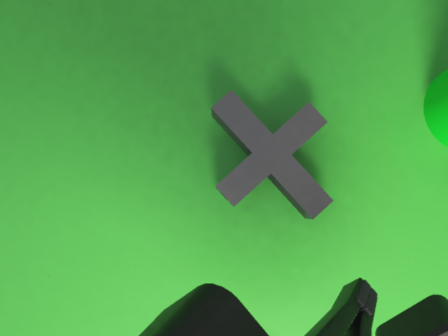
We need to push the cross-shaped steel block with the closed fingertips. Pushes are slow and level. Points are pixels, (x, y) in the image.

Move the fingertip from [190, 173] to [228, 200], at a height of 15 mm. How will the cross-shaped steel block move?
It slides, and turns counterclockwise by about 20° (seen from above).
